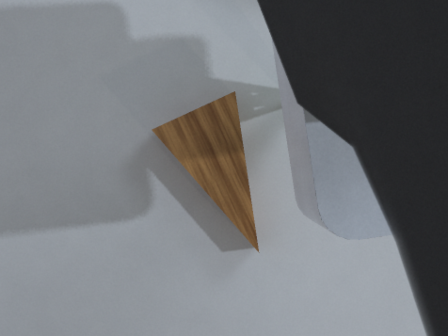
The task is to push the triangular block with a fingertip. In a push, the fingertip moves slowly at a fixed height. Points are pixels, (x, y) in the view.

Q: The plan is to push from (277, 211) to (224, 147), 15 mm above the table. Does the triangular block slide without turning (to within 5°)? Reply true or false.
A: true
